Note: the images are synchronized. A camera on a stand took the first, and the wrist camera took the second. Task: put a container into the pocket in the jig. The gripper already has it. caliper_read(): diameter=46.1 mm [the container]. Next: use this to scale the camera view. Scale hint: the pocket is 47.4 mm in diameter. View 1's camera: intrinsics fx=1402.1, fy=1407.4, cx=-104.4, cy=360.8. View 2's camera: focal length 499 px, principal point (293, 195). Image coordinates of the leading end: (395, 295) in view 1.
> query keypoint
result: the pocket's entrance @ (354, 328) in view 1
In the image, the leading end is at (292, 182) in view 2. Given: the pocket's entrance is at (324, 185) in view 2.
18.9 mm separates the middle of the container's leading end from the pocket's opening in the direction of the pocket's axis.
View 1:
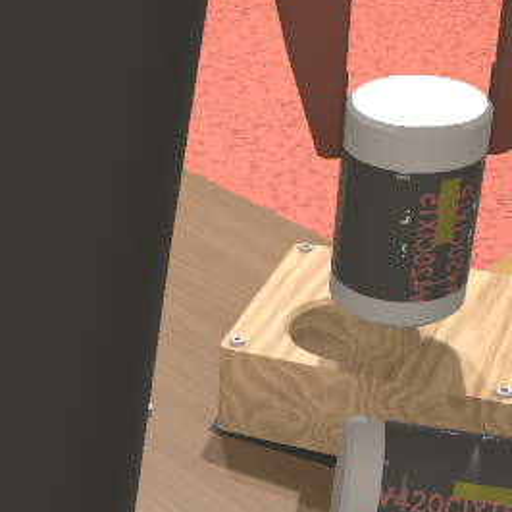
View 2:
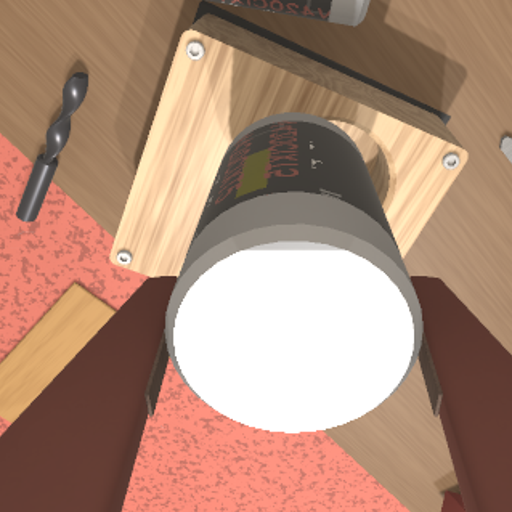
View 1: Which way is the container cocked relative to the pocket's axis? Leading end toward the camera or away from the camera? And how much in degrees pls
4° away
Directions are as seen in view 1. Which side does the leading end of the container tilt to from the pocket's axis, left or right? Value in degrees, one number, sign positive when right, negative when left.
-1
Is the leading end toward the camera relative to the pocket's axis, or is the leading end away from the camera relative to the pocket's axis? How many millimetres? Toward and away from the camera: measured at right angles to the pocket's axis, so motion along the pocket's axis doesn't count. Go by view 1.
7.6 mm toward
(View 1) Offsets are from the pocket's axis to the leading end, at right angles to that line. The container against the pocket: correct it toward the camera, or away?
away
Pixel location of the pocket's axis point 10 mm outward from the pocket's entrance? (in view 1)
(356, 304)
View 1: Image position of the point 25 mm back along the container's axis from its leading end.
(402, 234)
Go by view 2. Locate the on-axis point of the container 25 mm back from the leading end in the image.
(293, 218)
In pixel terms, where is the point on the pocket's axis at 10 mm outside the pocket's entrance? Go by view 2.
(325, 198)
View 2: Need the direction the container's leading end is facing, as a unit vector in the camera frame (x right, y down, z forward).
[0.00, -0.41, 0.91]
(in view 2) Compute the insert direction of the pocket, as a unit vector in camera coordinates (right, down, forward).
[0.00, -0.46, 0.89]
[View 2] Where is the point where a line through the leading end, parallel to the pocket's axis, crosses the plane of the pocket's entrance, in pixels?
(292, 159)
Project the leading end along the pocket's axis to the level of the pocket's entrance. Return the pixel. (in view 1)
(390, 341)
